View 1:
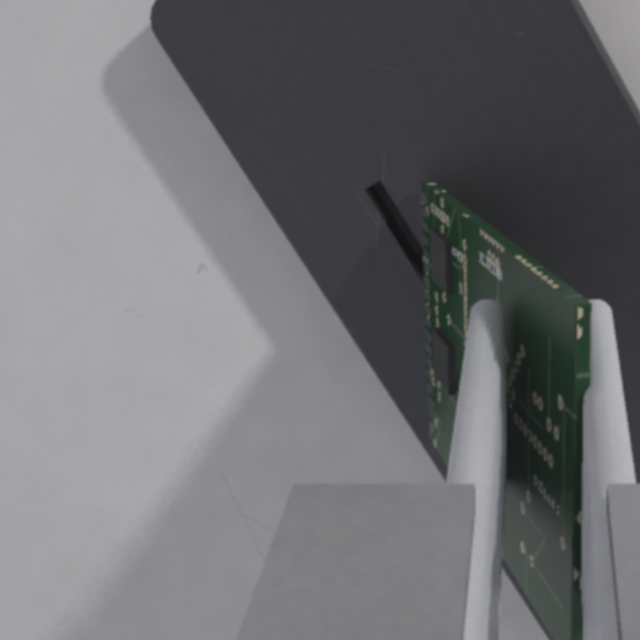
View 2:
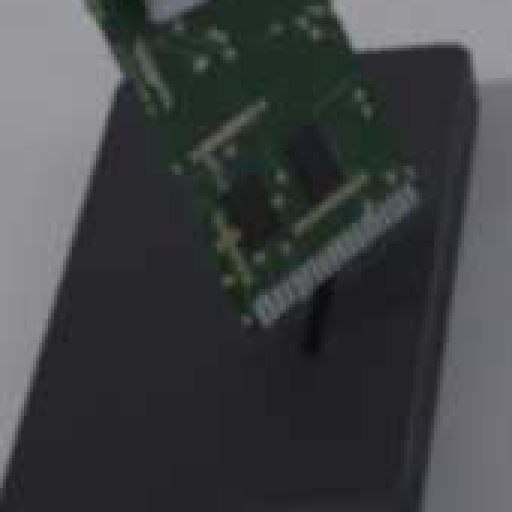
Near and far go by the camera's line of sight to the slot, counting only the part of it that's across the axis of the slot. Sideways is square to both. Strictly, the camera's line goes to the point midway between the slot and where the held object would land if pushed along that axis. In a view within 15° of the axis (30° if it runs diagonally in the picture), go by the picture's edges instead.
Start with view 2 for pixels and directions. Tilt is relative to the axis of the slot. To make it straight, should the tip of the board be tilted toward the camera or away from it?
The tip should be tilted 14° away from the camera.
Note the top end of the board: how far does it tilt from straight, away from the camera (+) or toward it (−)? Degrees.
14°
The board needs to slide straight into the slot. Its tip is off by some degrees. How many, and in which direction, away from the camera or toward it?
14 degrees, toward the camera.
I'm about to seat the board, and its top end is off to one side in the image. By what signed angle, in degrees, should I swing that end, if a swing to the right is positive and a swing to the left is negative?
15°
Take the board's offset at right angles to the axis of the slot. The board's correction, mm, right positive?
-2.3 mm
